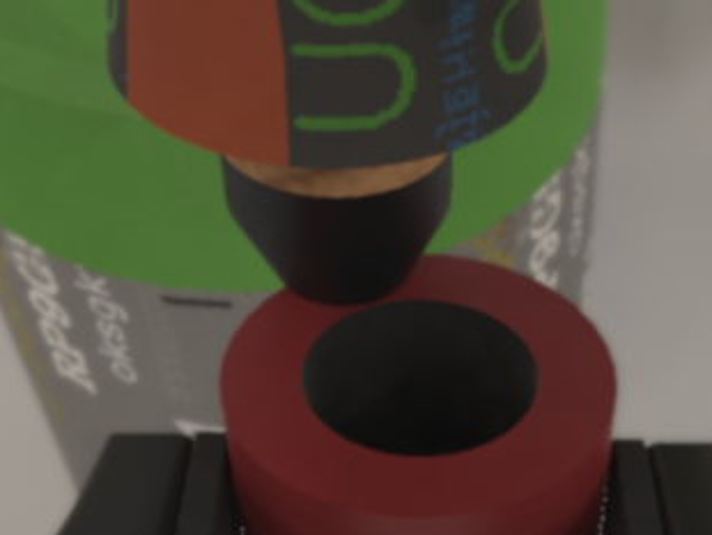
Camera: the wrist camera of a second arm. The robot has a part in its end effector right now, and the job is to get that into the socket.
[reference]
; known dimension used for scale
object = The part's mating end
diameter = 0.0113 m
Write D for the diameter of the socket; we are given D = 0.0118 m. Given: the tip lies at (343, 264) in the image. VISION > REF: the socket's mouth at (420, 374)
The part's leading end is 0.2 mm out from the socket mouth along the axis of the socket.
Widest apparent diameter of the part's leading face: 135 px
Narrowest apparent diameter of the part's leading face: 80 px
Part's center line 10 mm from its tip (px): (332, 83)
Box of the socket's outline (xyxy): [300, 299, 538, 457]
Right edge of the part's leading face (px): (410, 263)
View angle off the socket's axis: 50 degrees
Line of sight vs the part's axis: 55 degrees
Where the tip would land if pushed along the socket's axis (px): (344, 267)

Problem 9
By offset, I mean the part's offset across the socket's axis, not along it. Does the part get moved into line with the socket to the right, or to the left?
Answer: right

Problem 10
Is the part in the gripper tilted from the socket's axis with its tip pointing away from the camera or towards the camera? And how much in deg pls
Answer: 1 degree towards

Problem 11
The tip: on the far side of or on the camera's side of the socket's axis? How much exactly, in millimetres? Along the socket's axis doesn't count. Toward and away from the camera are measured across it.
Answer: 8.6 mm to the far side

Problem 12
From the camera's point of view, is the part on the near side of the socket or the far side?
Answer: The far side.
